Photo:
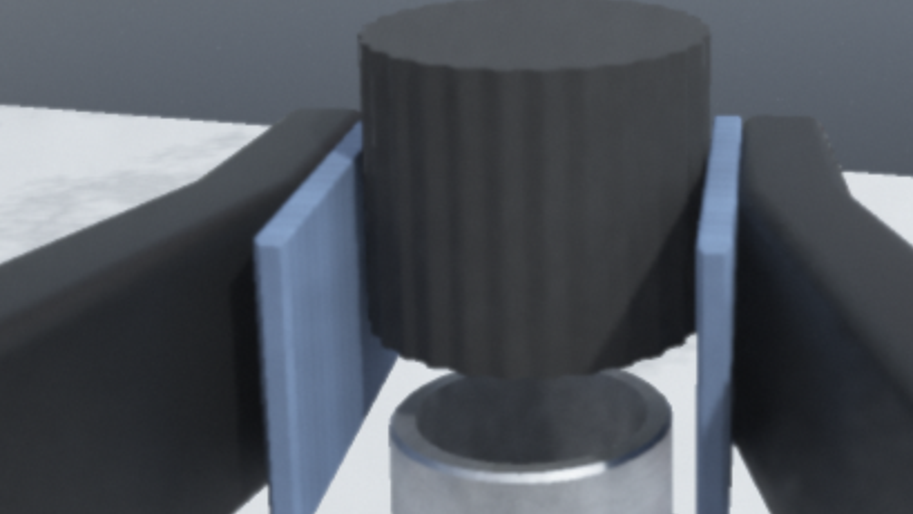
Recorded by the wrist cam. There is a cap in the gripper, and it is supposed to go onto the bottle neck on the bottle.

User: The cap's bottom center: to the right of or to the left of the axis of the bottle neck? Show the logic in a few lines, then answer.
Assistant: Bottom at (540, 311), bottle neck at (532, 411)
Gap along the axis ≈ 5.6 mm
Pushed straight on, it lands at (541, 371)
Its miss has a component of 9.9 px to the right
Scale that way ≈ 11.9 px/mm
Offset = 9.9 / 11.9 = 0.8 mm
Answer: right
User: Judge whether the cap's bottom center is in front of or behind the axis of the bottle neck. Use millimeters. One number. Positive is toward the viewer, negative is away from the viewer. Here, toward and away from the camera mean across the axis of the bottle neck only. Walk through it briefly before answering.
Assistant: Bottom at (540, 311), bottle neck at (532, 411)
Gap along the axis ≈ 5.6 mm
Pushed straight on, it lands at (541, 371)
Its miss has a component of 39.8 px away from the viewer
Scale that way ≈ 4.88 px/mm
Offset = 39.8 / 4.88 = 8.2 mm
Answer: -8.2
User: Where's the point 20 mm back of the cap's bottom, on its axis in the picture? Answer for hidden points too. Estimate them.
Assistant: (537, 86)
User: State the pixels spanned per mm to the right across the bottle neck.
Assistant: 12.2
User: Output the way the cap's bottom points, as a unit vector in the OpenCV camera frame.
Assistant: [-0.01, 0.97, 0.23]
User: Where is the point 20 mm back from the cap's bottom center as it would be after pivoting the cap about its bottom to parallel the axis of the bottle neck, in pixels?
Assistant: (538, 86)
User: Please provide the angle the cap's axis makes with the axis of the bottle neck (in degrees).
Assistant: 0°
